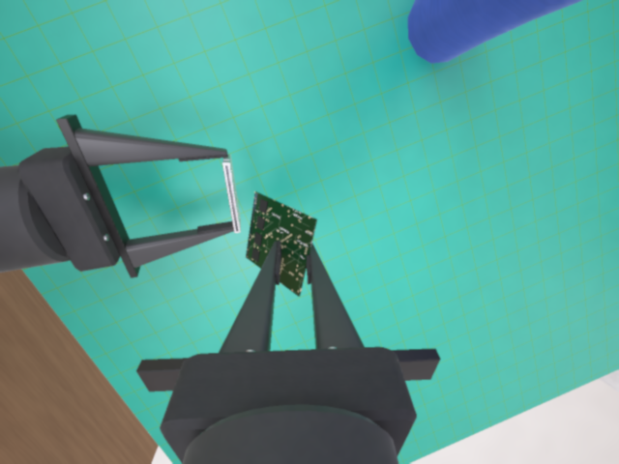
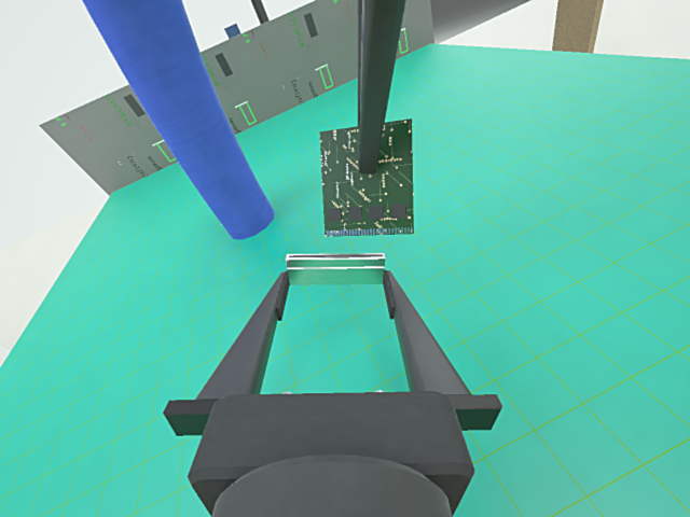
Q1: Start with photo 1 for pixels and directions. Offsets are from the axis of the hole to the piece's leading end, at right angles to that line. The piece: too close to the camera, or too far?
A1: Too far

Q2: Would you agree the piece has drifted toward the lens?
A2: No

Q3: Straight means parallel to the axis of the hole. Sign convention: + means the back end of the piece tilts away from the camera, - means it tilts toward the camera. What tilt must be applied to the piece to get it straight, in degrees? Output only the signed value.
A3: +6.7

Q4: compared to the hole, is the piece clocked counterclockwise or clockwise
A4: clockwise

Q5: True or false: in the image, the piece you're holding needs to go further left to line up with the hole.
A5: True

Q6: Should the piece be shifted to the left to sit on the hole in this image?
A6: Yes

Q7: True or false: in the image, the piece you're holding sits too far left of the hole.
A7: False

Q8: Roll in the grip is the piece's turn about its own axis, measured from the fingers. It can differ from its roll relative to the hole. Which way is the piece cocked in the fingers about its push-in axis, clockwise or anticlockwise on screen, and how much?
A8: clockwise, 16.4°

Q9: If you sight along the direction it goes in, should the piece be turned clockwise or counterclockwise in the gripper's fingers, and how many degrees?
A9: Counterclockwise, 16.4 degrees

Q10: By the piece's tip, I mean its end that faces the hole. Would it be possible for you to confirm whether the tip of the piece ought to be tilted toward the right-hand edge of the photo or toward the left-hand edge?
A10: It ought to be tilted toward the right-hand edge.
